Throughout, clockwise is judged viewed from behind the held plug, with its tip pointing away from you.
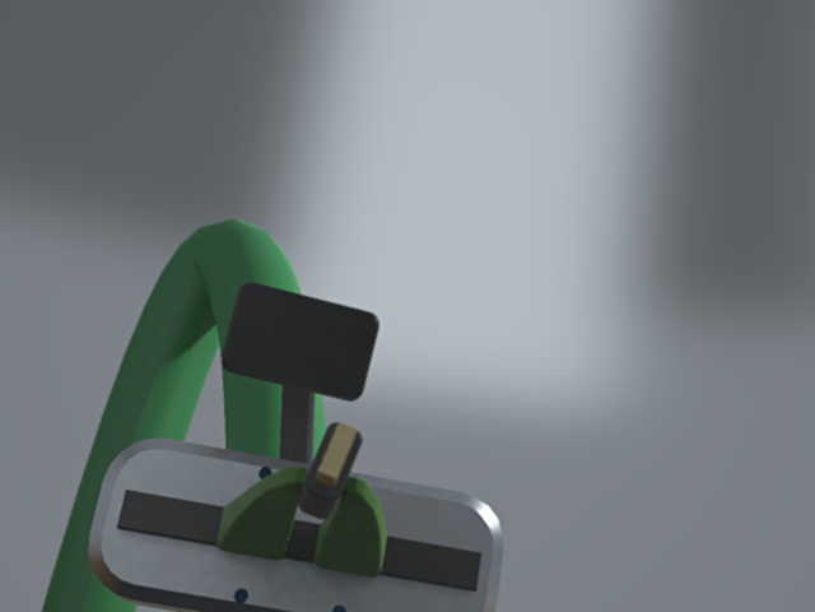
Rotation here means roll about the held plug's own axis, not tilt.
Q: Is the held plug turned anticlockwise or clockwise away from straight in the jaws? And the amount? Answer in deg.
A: 12 degrees anticlockwise
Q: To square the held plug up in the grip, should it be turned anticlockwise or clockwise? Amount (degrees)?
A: 12 degrees clockwise
